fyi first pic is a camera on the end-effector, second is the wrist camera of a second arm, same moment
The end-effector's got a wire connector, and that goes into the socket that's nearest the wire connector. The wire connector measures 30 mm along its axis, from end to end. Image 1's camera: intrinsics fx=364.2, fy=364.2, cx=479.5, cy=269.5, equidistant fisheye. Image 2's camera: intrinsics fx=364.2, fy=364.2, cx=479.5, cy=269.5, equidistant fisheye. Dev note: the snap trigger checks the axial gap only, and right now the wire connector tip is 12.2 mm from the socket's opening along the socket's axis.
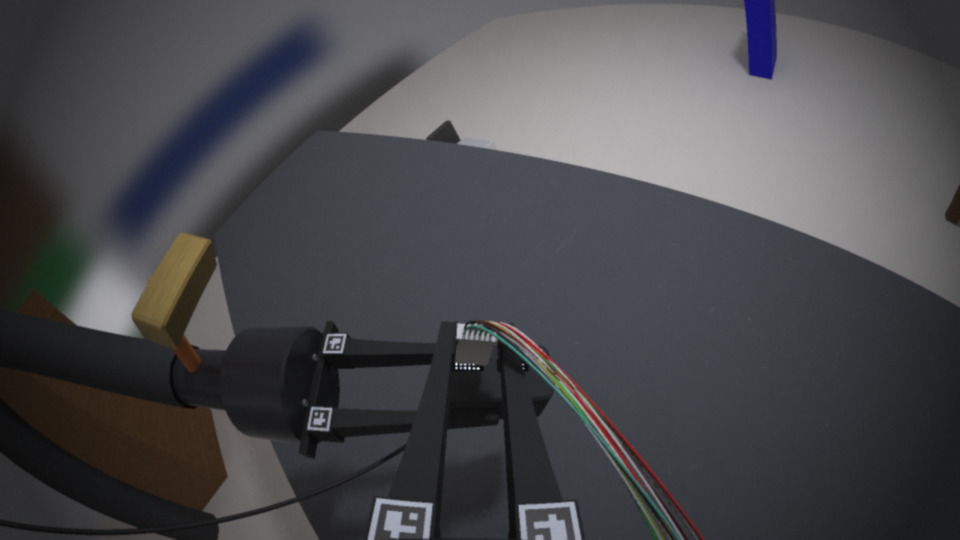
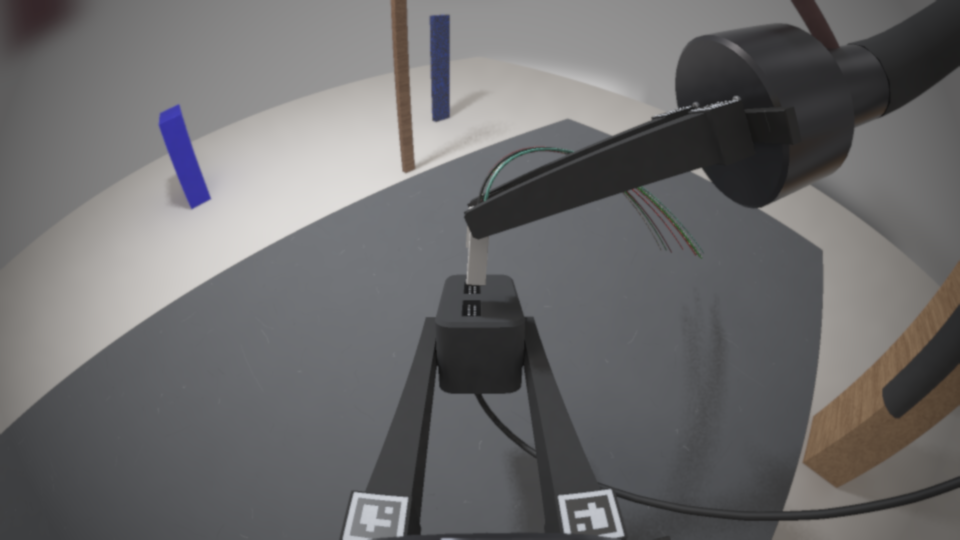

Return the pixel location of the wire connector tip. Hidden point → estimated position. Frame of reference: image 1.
[470, 358]

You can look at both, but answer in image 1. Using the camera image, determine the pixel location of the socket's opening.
[467, 365]

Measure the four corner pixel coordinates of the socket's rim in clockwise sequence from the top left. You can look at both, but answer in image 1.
[451, 358], [483, 359], [484, 371], [451, 371]

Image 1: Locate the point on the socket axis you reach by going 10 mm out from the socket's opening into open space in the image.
[468, 356]

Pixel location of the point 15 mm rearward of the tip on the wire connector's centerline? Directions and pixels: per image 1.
[473, 346]

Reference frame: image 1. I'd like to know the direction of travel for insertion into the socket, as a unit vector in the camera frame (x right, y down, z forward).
[-0.07, 0.67, 0.74]

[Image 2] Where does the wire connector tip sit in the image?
[476, 279]

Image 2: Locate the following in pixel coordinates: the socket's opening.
[471, 307]

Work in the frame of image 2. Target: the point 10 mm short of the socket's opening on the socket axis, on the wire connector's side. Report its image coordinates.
[471, 285]

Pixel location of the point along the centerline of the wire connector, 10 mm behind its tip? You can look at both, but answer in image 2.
[478, 256]

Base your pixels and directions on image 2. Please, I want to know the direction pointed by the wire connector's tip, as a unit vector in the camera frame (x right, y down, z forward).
[-0.07, 0.97, 0.22]

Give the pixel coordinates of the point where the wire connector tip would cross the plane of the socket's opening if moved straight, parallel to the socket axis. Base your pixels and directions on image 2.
[476, 306]

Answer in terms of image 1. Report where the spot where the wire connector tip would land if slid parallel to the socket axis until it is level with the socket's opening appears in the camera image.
[469, 368]

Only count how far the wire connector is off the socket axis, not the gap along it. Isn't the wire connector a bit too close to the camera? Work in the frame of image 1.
Yes

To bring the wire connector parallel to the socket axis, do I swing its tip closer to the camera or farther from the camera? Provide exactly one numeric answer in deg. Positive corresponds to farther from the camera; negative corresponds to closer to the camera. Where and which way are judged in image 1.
-4

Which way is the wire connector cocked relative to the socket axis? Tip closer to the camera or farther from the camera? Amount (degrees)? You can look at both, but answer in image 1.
4° farther

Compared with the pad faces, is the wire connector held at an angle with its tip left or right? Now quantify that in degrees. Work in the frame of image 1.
6° left

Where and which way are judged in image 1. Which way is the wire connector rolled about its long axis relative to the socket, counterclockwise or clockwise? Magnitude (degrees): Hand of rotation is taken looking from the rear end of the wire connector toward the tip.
2° clockwise

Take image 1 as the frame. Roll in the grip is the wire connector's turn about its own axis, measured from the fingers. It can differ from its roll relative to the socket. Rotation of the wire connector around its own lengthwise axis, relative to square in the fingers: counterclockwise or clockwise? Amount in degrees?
0°

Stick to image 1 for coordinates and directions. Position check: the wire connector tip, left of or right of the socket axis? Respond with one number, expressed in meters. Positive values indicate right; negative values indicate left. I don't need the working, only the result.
0.0014

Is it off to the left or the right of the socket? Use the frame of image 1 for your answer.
right
